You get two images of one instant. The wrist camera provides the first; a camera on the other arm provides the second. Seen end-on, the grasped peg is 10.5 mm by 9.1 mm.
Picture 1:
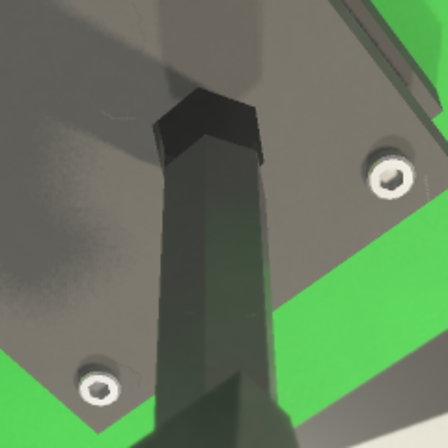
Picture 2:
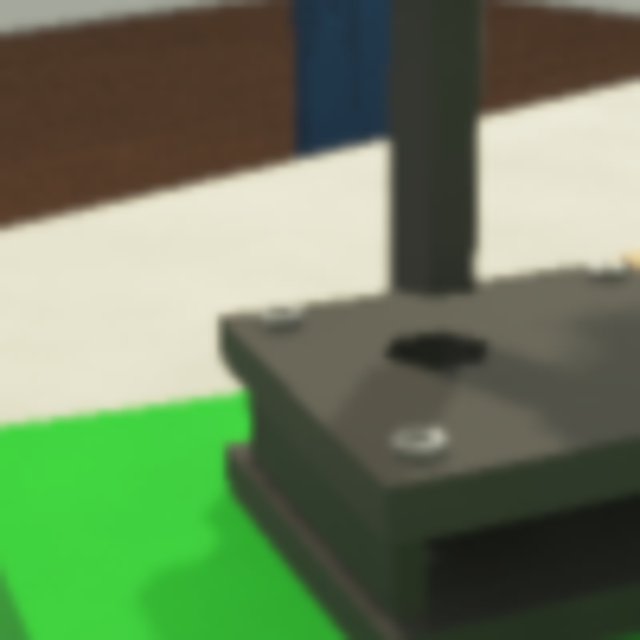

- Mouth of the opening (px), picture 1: (208, 144)
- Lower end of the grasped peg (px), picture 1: (215, 183)
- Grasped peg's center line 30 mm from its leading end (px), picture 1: (217, 370)
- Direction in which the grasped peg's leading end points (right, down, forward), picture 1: [0.00, -0.71, 0.70]
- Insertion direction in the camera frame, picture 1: [0.00, -0.69, 0.73]
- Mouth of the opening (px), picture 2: (437, 350)
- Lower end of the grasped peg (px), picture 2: (432, 283)
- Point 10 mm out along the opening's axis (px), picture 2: (437, 259)
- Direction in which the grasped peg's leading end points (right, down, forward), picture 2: [-0.03, 0.99, 0.15]
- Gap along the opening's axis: 7.1 mm
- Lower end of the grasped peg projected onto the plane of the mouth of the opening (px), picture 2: (433, 347)
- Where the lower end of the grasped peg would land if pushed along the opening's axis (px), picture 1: (214, 149)

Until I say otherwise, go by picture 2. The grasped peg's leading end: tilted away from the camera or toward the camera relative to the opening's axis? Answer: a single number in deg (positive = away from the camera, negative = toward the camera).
-2

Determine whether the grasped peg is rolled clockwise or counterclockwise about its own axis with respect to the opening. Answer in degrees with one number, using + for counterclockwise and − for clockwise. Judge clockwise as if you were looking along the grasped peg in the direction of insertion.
1

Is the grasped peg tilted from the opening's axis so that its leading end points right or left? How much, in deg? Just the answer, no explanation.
Left, 1°

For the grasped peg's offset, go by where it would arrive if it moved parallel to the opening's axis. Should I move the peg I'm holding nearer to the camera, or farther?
I should move it nearer.

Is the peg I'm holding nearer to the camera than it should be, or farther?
It's farther than it should be.

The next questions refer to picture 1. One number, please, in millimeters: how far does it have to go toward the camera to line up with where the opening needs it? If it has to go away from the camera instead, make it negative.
+0.6 mm

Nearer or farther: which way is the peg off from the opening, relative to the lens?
Farther
